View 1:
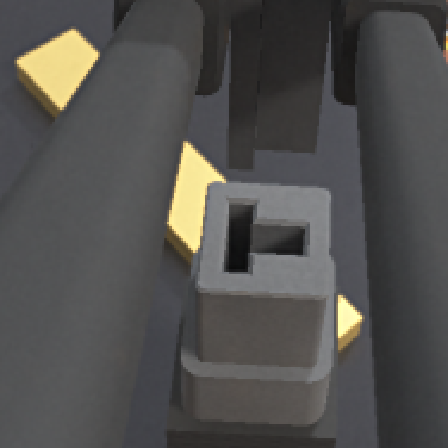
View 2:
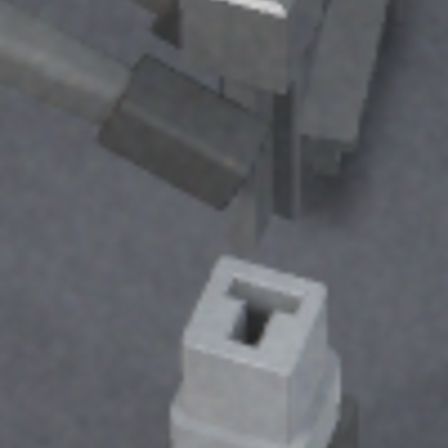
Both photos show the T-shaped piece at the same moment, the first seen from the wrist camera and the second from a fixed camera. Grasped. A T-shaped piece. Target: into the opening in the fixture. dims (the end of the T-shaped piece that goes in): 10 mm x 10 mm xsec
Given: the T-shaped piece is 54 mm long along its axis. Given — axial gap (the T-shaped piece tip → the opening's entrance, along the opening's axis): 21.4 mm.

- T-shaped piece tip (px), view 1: [273, 136]
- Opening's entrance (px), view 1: [265, 236]
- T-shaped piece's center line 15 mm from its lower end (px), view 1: [279, 51]
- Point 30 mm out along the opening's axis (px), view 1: [275, 89]
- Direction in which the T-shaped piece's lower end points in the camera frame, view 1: [-0.09, 0.72, 0.69]
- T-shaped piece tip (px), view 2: [253, 222]
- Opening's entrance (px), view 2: [254, 312]
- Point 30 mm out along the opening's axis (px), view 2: [253, 182]
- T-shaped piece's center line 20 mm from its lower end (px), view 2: [253, 130]
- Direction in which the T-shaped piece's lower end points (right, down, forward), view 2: [-0.02, 0.58, 0.81]
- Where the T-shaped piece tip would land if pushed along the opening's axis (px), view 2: [254, 313]
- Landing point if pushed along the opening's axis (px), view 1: [266, 236]
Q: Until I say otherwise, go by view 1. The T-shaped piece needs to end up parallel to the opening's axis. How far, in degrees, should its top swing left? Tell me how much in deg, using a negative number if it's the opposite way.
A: 0.0
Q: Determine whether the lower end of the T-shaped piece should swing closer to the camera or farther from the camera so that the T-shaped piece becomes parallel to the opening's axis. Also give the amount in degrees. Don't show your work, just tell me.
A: 0.2 deg farther
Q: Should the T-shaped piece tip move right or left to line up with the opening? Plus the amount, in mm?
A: 0.1 mm left
